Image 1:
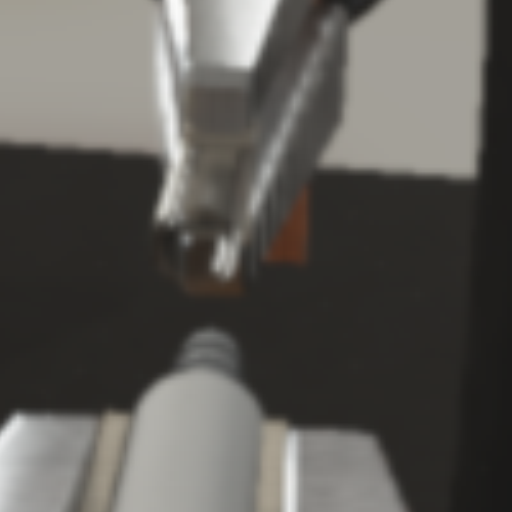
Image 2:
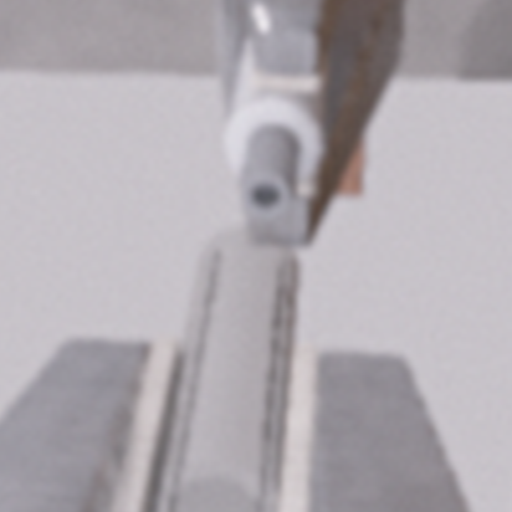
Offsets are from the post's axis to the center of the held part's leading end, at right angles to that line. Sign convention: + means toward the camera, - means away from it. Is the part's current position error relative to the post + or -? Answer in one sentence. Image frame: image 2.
The error is +.
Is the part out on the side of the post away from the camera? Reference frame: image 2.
No
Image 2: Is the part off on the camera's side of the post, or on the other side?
the camera's side
